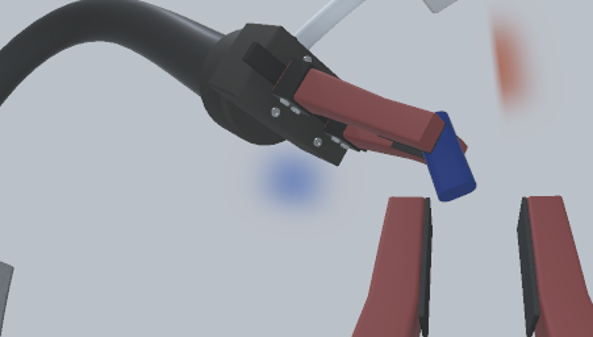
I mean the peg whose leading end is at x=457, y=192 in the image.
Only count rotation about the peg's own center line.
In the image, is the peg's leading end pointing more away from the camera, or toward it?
Toward
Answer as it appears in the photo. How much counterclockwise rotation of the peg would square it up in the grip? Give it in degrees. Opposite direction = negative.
+13.7
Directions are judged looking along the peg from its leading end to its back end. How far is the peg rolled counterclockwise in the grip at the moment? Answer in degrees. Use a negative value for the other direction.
-13.7
